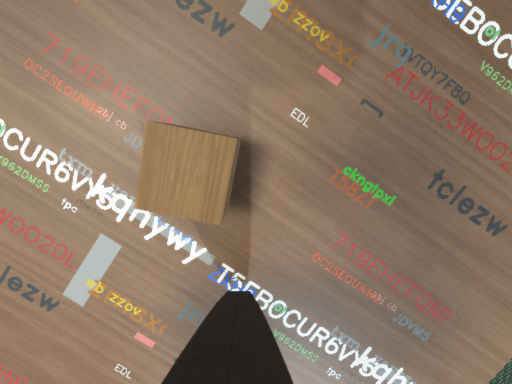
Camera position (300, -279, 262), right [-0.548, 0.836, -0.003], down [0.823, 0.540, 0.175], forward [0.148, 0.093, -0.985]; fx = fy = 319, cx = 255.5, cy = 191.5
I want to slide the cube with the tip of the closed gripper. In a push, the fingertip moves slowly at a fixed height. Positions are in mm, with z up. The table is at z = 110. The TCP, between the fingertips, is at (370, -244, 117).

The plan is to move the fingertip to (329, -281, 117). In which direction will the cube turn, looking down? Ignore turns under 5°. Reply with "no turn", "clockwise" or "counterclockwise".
counterclockwise
